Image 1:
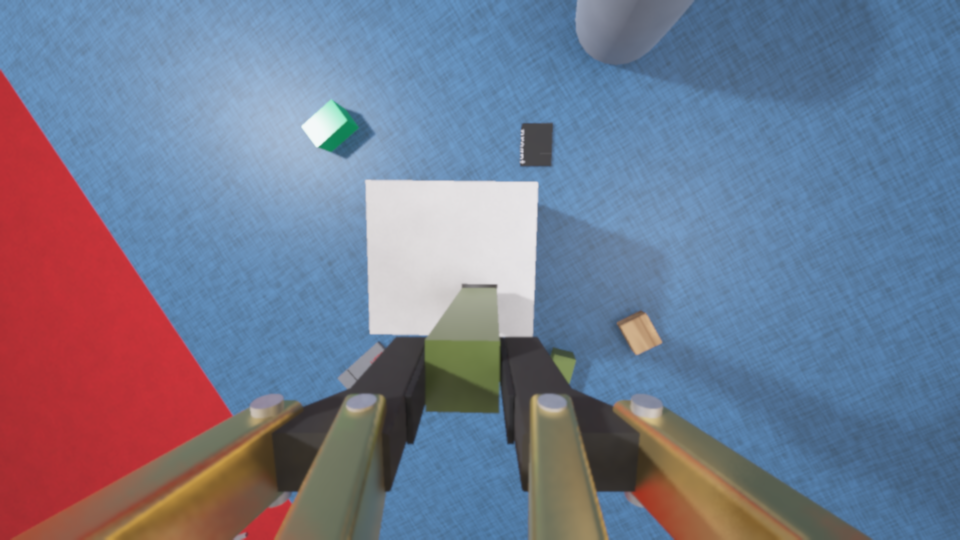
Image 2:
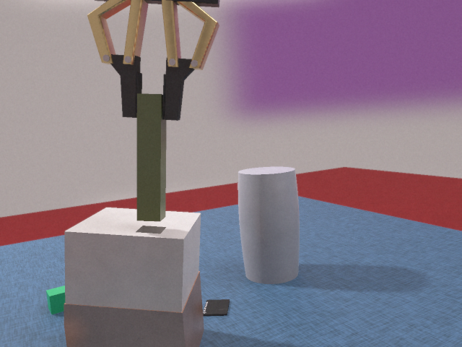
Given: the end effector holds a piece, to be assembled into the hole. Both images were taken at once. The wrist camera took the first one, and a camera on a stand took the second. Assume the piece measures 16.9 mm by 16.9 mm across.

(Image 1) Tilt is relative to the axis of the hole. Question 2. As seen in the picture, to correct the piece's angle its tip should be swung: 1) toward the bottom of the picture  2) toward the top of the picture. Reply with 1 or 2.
2
